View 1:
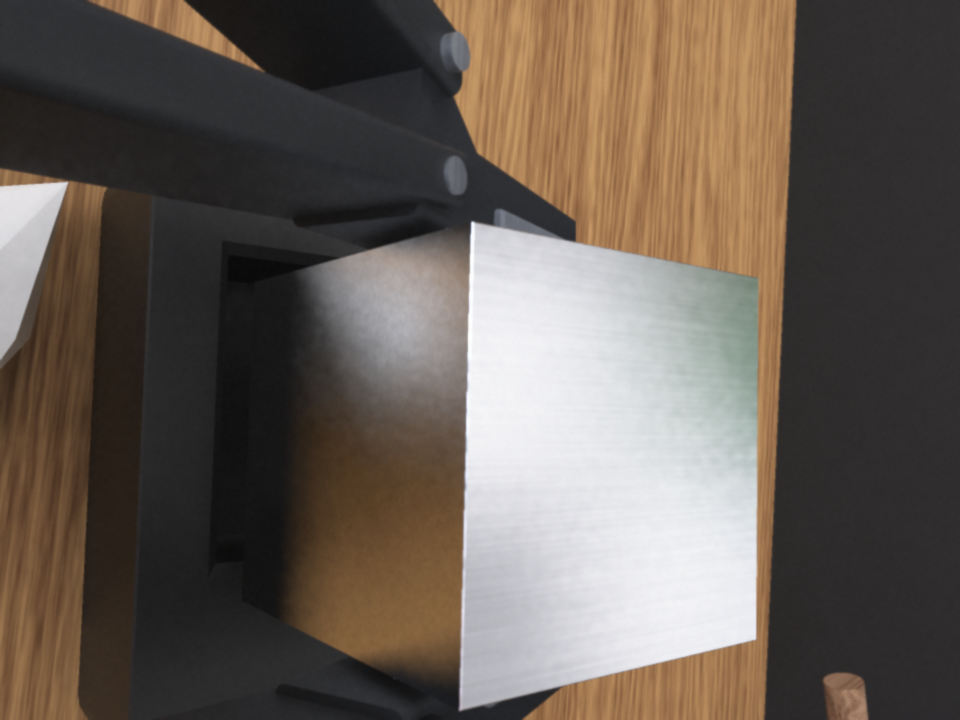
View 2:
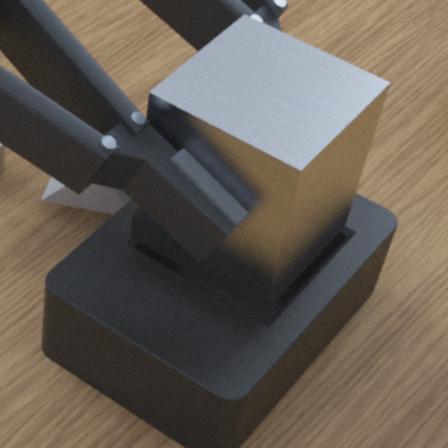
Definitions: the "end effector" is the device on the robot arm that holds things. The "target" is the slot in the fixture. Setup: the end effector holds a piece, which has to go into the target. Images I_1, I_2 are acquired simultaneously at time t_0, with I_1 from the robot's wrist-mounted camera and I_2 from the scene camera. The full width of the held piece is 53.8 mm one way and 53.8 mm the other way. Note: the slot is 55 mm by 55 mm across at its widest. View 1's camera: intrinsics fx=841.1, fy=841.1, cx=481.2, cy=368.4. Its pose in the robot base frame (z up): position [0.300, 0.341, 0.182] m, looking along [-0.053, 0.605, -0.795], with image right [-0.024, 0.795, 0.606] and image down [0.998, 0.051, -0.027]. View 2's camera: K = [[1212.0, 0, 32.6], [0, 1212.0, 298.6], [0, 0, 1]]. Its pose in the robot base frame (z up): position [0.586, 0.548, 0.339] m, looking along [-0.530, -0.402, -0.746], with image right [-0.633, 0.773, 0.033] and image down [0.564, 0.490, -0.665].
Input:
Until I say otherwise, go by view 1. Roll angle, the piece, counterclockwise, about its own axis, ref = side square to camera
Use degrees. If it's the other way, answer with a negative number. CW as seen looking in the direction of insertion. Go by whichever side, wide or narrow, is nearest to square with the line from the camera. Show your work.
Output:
Across its leading end, its midline runs from (380, 584) to (389, 298)
Square to the camera, that would run from (372, 584) to (397, 299)
So it's rolled about 4° counterclockwise
Answer: 4

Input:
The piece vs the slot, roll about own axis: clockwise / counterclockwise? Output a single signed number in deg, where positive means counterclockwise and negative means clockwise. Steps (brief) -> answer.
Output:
Across its leading end, its midline runs from (380, 584) to (389, 298)
Matched to the slot, that would run from (380, 584) to (389, 298)
So it's rolled about 0°
Answer: 0

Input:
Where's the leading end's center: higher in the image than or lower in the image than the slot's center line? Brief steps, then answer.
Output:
Leading end at (384, 440), slot at (363, 410)
Gap along the axis ≈ 7.7 mm
Pushed straight in, it lands at (364, 438)
Its miss has a component of 27.4 px toward the bottom of the picture
Scale that way ≈ 5.11 px/mm
Offset = 27.4 / 5.11 = 5.4 mm
Answer: Lower

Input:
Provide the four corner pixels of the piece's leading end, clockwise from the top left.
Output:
(253, 282), (499, 311), (493, 570), (241, 600)

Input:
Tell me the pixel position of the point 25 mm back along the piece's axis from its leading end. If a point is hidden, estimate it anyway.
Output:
(462, 446)

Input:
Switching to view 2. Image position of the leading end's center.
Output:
(238, 231)

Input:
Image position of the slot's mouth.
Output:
(242, 237)

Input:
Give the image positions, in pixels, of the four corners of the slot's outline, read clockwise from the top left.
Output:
(133, 243), (220, 163), (349, 232), (267, 321)

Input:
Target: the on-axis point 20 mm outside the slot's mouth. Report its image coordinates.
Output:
(251, 196)

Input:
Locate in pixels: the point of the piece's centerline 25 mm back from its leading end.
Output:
(250, 177)

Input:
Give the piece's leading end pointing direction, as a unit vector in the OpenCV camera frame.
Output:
[-0.03, 0.66, 0.75]

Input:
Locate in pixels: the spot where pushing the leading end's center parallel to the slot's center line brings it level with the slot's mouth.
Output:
(235, 246)
